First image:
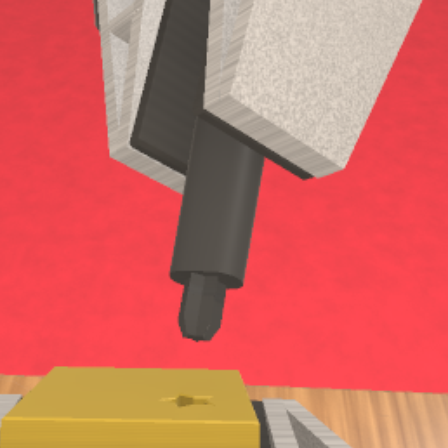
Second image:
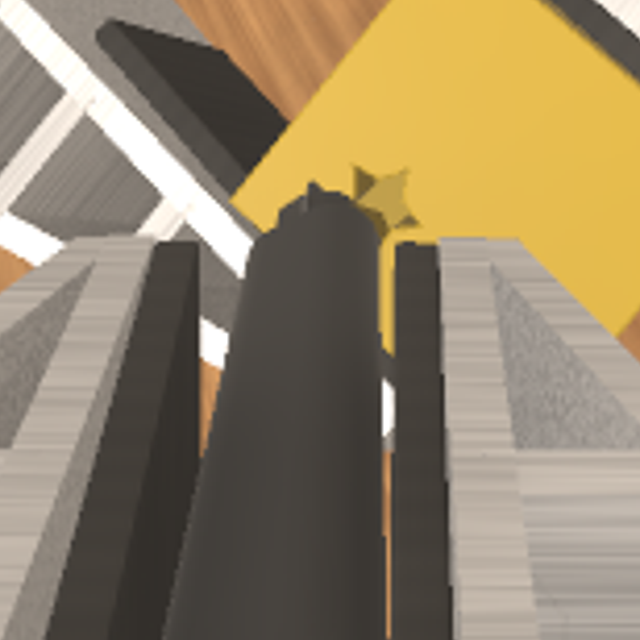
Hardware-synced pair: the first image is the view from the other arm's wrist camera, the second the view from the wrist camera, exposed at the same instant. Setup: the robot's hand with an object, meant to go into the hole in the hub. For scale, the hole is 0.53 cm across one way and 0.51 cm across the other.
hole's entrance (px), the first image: (188, 400)
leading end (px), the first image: (195, 338)
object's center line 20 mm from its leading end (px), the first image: (226, 157)
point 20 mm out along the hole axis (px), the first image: (193, 194)
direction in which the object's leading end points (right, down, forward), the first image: [-0.17, 0.86, -0.49]
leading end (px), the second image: (318, 201)
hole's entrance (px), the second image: (377, 206)
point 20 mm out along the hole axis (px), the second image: (292, 266)
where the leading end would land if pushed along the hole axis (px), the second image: (343, 186)
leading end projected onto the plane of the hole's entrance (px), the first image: (194, 406)
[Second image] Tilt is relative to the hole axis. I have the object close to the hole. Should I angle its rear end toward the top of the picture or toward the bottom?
Top
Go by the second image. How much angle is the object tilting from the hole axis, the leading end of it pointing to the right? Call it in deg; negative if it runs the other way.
-11
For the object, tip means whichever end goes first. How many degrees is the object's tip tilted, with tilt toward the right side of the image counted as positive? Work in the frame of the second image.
-11°
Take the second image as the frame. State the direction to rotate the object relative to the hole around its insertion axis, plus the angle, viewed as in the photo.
counterclockwise, 24°
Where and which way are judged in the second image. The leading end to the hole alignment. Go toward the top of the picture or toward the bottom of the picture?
down
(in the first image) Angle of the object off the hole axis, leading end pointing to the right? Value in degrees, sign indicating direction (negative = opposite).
-9
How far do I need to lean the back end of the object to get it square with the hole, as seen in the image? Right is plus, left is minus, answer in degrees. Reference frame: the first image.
-9°
